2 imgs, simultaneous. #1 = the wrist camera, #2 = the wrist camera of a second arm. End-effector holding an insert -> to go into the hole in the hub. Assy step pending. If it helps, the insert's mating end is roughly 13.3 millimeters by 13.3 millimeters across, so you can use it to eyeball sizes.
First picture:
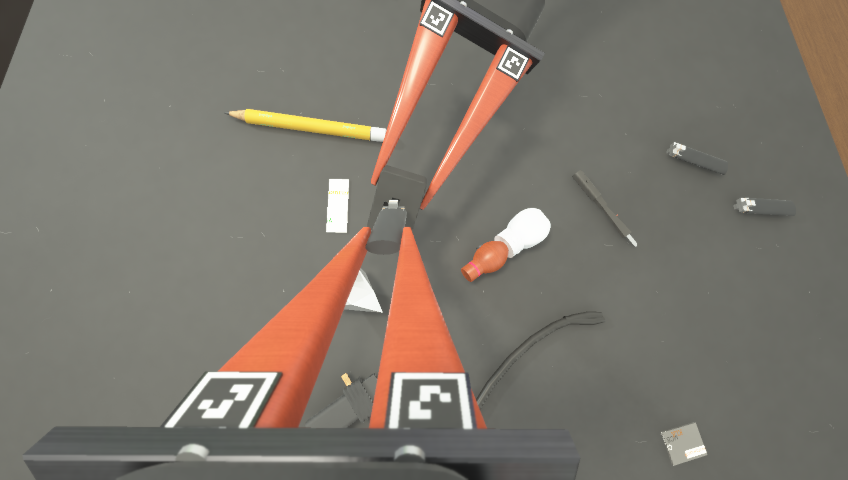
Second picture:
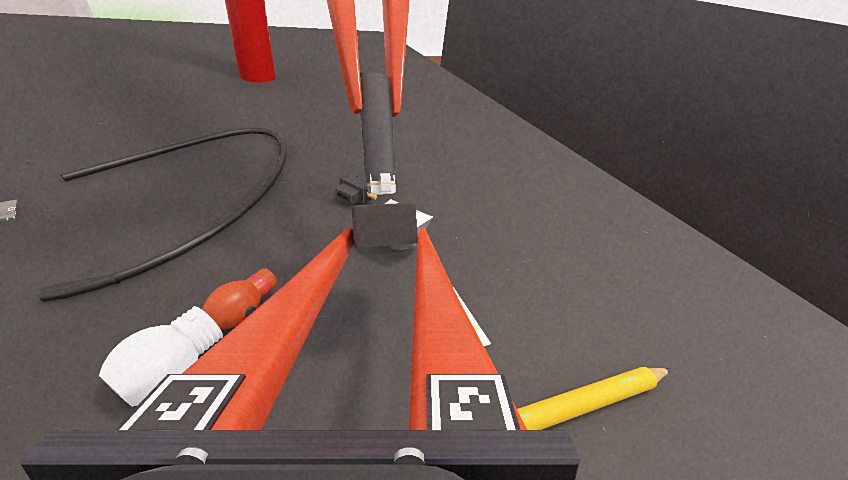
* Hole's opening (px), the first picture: (393, 208)
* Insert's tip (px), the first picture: (394, 210)
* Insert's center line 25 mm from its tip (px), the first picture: (390, 223)
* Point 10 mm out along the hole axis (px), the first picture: (392, 213)
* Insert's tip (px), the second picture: (381, 193)
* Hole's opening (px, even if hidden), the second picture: (383, 206)
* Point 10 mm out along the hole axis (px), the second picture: (382, 187)
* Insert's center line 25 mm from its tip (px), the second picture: (378, 144)
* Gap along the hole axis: 6.7 mm
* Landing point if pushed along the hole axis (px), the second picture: (382, 206)
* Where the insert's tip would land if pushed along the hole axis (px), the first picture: (395, 207)
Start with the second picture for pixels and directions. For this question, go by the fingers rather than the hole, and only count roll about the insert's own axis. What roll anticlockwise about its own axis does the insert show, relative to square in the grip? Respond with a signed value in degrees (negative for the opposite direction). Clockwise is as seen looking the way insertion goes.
0
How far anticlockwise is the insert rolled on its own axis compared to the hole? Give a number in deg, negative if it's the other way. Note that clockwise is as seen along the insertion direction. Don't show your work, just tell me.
17
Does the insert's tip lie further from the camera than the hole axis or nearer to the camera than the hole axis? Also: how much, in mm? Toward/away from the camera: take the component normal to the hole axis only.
1.5 mm nearer
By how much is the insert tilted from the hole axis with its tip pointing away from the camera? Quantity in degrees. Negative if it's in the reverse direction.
0
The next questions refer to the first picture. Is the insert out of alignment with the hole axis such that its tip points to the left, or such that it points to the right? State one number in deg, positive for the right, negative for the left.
0
